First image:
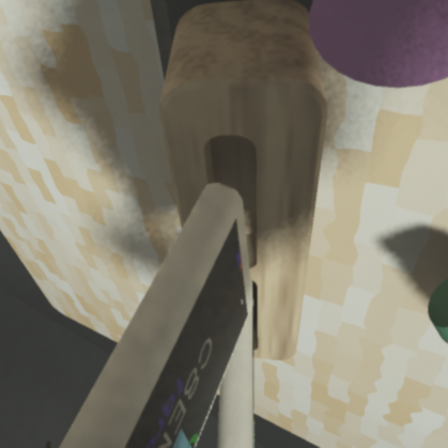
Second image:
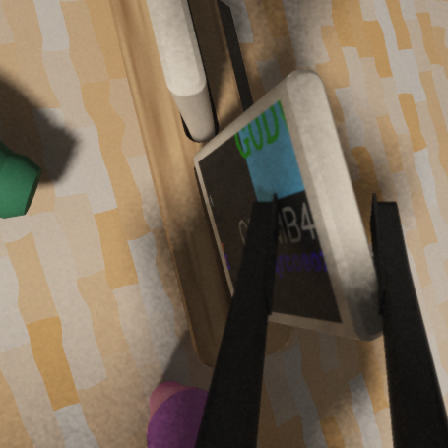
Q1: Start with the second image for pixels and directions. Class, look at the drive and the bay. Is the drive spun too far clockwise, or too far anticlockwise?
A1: anticlockwise
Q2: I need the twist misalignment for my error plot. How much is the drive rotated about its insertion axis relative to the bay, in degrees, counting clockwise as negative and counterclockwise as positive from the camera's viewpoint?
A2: 2°
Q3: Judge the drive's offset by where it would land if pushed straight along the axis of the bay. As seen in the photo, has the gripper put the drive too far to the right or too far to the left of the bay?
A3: It has put it too far to the left.
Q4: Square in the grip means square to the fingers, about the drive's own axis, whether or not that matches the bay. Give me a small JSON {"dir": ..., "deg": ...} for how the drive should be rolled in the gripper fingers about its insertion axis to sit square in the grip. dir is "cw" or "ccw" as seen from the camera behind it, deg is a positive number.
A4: {"dir": "cw", "deg": 18}
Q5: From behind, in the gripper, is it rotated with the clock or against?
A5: against
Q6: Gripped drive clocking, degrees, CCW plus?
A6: +18°
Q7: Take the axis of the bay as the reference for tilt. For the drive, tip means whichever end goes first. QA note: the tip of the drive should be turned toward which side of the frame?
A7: Right
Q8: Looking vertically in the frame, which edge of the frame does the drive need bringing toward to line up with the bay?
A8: The bottom edge
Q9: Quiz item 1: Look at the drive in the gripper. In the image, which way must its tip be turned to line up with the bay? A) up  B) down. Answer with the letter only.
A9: A
